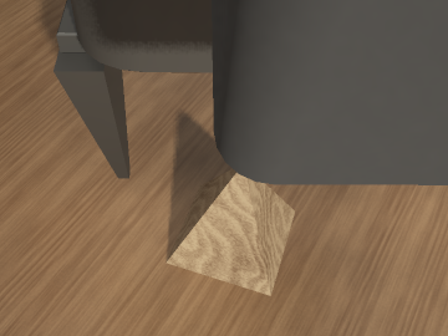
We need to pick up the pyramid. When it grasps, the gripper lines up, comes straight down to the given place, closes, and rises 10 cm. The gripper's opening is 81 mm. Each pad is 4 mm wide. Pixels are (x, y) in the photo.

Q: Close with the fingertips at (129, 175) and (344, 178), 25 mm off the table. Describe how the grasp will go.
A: It slips out as the fingers close.
